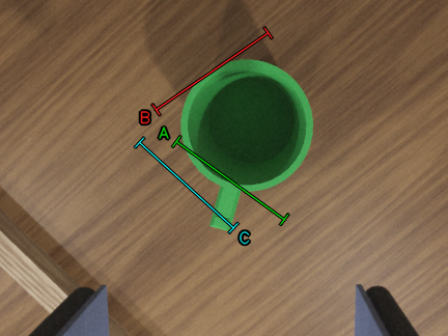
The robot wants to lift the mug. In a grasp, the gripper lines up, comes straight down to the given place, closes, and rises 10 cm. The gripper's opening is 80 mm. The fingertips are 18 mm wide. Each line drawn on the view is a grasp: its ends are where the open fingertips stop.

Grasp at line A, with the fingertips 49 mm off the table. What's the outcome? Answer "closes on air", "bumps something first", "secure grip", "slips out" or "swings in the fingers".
secure grip
